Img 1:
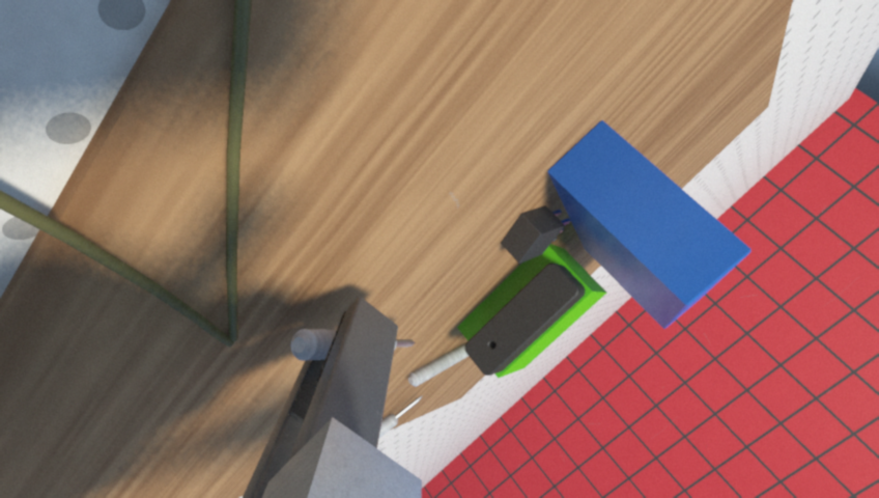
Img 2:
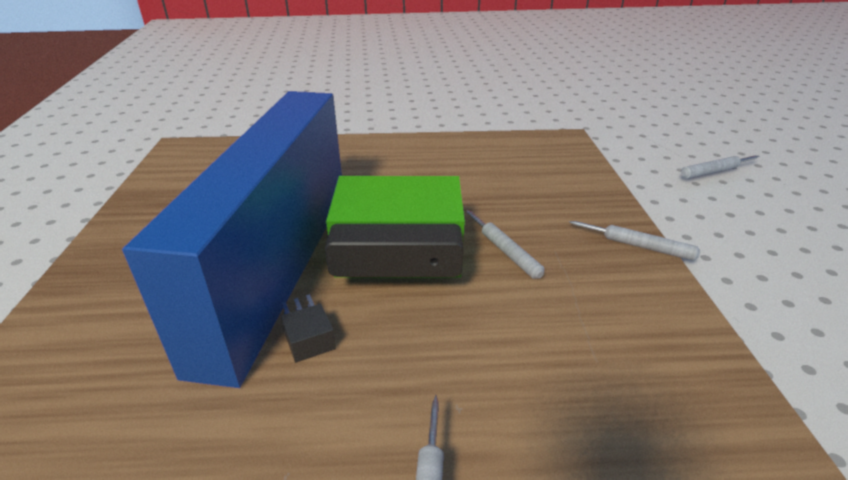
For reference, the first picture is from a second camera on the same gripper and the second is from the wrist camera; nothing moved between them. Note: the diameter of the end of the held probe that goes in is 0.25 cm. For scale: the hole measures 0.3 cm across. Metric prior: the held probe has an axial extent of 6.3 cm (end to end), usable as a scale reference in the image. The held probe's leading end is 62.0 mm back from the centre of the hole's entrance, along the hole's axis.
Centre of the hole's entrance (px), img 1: [492, 344]
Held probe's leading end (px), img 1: [414, 342]
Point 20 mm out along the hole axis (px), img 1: [474, 348]
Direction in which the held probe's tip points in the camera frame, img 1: [0.38, 0.15, 0.91]
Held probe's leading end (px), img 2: [436, 394]
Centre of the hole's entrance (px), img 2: [433, 261]
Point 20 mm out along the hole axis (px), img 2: [434, 293]
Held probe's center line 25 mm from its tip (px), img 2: [430, 466]
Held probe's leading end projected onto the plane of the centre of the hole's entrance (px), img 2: [433, 274]
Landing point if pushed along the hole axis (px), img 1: [482, 332]
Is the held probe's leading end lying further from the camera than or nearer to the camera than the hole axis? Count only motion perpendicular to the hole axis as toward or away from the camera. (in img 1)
Further
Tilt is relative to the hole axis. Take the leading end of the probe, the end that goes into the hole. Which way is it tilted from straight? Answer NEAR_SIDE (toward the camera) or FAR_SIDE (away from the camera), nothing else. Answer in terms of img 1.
FAR_SIDE
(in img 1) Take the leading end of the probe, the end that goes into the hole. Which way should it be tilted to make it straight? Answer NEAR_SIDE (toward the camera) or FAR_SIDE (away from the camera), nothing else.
NEAR_SIDE
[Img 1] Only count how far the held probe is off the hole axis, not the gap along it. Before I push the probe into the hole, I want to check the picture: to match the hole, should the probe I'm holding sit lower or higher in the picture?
lower
